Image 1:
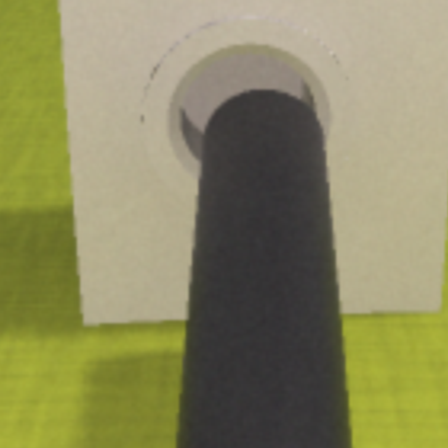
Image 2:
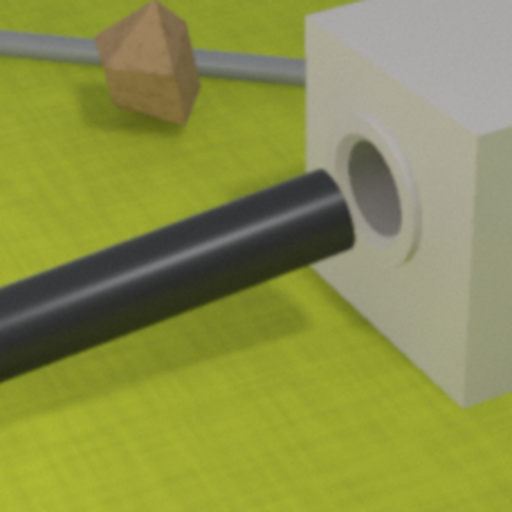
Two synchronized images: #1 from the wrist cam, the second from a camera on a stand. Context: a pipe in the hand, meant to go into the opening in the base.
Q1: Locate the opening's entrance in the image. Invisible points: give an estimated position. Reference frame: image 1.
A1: (249, 121)
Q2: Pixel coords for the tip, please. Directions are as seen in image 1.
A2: (263, 144)
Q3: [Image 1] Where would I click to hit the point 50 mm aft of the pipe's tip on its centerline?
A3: (264, 340)
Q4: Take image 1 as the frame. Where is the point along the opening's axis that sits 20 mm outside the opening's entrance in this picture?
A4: (259, 164)
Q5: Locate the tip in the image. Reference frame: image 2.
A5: (334, 209)
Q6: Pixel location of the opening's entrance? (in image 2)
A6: (367, 191)
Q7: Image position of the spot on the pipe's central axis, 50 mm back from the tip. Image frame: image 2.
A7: (106, 295)
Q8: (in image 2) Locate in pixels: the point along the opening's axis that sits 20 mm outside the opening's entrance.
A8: (281, 217)
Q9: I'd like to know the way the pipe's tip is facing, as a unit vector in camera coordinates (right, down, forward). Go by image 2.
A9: [0.93, -0.33, 0.16]
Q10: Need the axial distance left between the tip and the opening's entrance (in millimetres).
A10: 9 mm
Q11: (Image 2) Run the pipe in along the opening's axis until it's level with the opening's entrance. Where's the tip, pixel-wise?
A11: (371, 197)
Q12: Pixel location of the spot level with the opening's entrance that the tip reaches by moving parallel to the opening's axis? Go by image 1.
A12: (259, 126)
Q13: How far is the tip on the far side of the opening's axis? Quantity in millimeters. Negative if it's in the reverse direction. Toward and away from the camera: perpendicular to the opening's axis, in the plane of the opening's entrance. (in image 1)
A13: 1
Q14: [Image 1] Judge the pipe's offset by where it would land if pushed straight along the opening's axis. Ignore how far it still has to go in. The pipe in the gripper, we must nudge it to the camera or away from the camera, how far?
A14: To the camera, 1 mm.
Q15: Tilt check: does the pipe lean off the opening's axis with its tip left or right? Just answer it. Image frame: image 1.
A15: right
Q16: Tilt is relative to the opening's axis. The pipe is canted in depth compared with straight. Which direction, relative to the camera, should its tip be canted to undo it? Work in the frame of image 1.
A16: Away from the camera
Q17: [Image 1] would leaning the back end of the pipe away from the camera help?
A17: no
